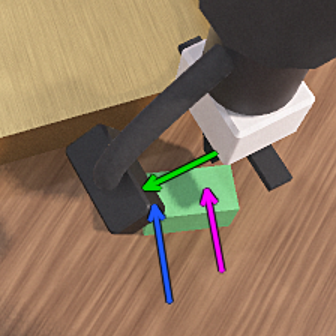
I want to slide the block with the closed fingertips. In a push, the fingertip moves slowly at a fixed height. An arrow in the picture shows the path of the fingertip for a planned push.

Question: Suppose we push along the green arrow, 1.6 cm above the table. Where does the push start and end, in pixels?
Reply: From (215, 153) to (145, 187)

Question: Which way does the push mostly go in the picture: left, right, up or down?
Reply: left

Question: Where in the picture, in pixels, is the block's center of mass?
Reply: (186, 200)

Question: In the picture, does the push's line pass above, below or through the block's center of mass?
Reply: Above it

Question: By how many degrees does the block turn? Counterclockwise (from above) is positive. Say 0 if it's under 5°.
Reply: 15
